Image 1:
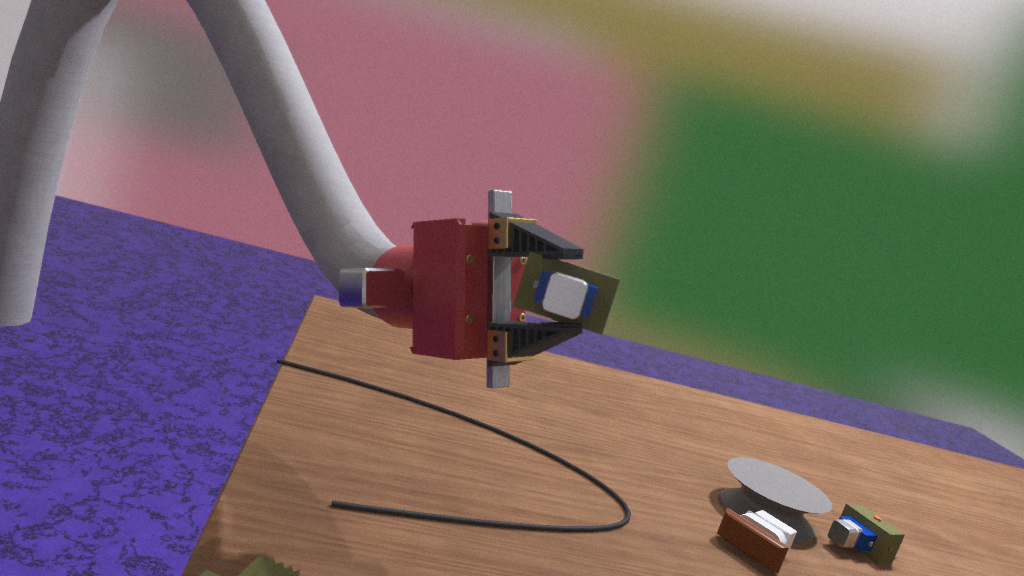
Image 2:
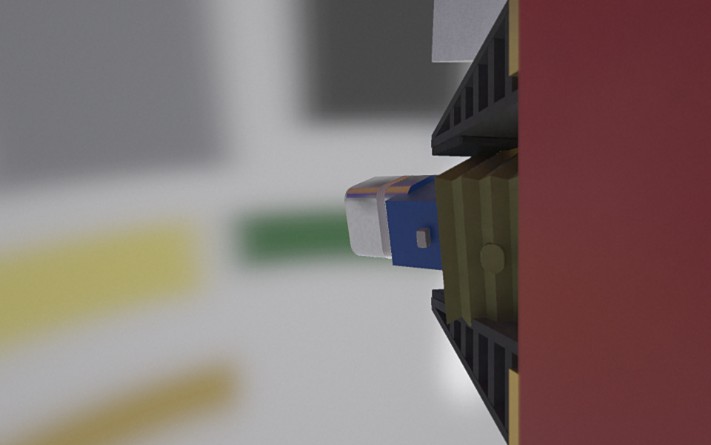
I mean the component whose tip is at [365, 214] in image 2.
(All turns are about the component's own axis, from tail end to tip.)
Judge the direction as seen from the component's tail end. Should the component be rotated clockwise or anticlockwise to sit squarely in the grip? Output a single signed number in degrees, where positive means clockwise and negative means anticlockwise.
17
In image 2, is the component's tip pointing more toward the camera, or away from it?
away
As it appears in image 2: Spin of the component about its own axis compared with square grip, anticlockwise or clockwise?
anticlockwise
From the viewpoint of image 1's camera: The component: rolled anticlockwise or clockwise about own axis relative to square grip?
clockwise
